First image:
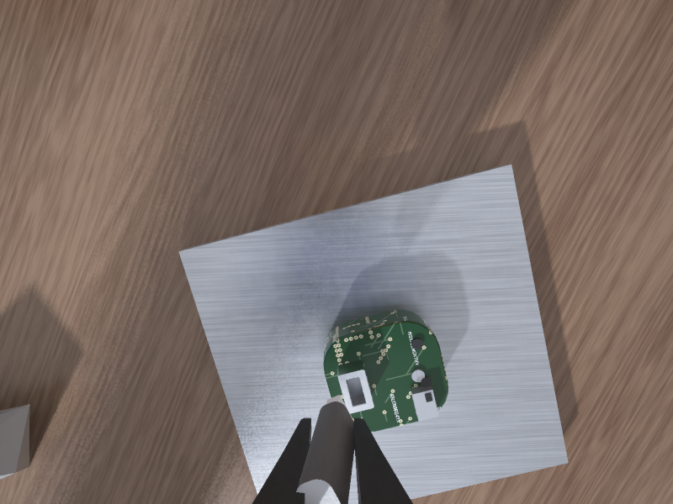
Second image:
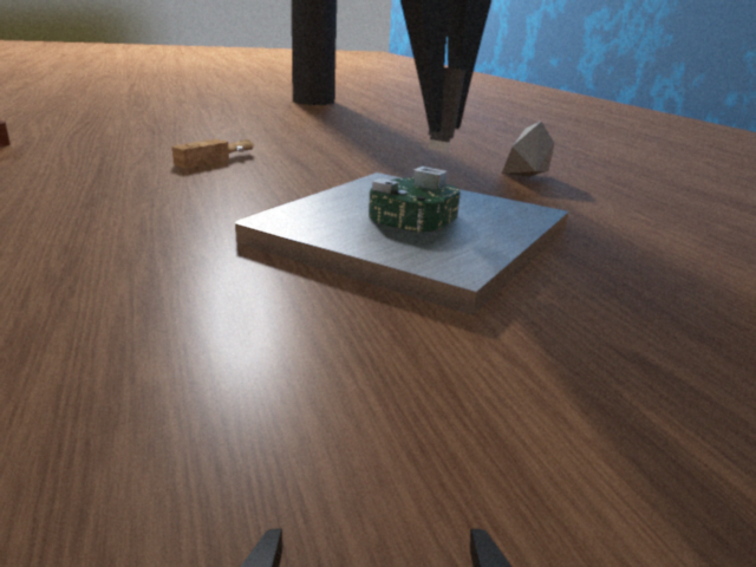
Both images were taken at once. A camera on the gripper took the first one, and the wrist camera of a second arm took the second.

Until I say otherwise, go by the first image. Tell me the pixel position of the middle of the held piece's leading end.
(340, 409)

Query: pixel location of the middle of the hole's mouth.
(356, 391)

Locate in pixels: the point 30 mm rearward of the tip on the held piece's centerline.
(326, 481)

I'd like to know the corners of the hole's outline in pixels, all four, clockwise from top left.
(345, 380), (359, 377), (366, 403), (352, 406)

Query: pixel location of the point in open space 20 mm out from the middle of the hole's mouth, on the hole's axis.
(360, 428)

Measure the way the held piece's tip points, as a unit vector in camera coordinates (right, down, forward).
[0.13, -0.16, 0.98]

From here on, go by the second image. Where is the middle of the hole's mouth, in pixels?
(430, 170)

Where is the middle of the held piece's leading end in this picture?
(438, 150)

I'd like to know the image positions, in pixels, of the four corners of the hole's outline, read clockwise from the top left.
(419, 169), (424, 168), (441, 171), (437, 173)

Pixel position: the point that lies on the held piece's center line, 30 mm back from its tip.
(449, 84)

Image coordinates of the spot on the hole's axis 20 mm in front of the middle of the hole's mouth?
(434, 128)

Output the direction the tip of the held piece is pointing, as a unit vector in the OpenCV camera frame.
[-0.13, 0.93, 0.33]

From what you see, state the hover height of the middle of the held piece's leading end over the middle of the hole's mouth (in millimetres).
9.1 mm

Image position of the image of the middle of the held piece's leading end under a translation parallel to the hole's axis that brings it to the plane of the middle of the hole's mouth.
(436, 168)

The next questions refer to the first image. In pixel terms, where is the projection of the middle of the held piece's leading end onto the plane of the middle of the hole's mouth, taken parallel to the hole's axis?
(340, 393)

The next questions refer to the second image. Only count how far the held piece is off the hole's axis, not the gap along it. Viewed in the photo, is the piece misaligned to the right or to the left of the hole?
Right

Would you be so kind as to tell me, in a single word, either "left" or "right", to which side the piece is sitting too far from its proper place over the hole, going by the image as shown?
right

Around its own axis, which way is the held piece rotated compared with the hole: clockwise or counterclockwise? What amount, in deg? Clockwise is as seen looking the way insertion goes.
Counterclockwise, 12.7°

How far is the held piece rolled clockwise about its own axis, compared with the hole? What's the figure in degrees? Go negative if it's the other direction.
-12.7

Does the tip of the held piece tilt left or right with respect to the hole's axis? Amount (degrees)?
Left, 4.3°

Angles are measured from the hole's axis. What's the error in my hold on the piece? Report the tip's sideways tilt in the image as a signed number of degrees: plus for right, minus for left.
-4.3°

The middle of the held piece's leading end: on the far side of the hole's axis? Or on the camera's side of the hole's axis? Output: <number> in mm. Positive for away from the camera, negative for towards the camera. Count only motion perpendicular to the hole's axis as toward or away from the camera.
4.4

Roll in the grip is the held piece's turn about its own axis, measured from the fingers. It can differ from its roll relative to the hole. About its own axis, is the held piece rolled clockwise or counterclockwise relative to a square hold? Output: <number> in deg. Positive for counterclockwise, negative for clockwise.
27.5

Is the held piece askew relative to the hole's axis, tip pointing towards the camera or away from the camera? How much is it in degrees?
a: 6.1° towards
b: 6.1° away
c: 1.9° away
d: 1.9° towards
a

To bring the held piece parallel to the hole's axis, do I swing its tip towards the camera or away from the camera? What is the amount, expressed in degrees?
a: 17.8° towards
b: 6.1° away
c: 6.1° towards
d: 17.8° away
b
